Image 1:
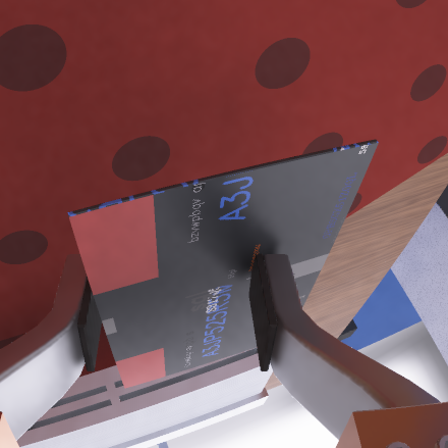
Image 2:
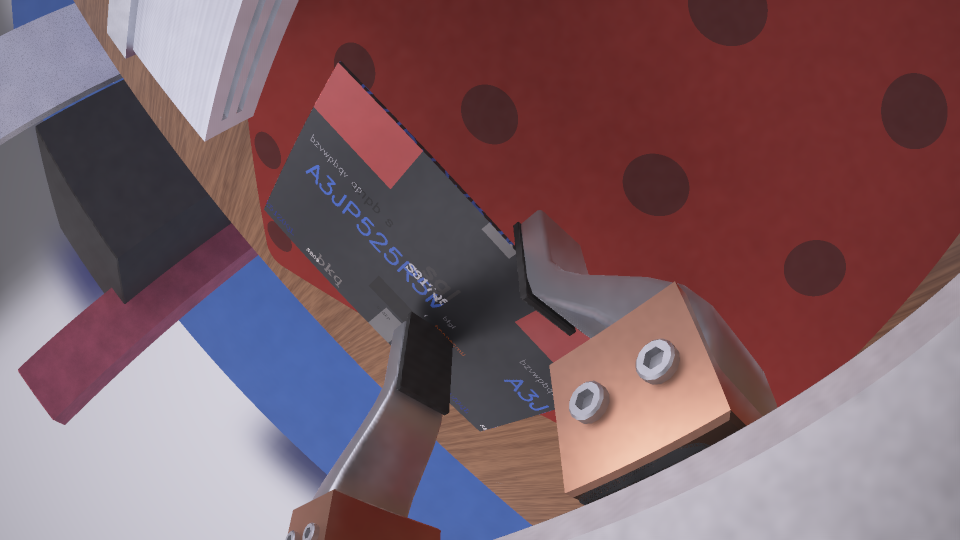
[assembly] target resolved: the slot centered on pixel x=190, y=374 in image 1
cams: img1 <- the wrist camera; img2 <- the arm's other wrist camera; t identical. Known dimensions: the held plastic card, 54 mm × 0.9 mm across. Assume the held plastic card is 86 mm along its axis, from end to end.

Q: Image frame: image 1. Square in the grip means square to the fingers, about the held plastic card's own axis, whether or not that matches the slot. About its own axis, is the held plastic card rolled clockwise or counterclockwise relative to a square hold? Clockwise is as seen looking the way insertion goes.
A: Counterclockwise
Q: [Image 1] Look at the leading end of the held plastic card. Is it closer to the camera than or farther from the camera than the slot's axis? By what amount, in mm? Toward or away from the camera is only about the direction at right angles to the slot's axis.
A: 5 mm closer
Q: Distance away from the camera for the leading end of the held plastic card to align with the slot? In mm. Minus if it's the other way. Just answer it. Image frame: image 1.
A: 5
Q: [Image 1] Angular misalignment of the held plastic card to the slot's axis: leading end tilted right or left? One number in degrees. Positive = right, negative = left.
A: 0
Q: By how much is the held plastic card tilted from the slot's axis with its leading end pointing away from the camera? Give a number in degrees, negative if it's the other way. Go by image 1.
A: 0
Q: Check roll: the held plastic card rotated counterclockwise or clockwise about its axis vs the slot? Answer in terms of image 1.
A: Clockwise
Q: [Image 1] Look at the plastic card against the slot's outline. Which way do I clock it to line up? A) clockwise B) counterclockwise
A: B
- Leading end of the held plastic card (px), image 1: (208, 361)
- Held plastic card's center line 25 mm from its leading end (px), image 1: (214, 329)
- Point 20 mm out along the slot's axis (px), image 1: (192, 355)
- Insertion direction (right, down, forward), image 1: [0.00, 0.53, 0.85]
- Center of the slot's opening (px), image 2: (245, 49)
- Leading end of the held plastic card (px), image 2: (293, 146)
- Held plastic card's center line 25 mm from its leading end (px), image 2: (365, 225)
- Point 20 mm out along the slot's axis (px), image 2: (292, 100)
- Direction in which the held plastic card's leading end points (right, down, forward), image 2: [-0.68, -0.72, -0.14]
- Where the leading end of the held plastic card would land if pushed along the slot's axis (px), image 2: (221, 64)
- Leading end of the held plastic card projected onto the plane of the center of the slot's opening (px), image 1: (203, 389)
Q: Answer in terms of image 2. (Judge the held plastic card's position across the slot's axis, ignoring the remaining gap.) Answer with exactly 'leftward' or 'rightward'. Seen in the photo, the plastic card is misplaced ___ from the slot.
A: leftward
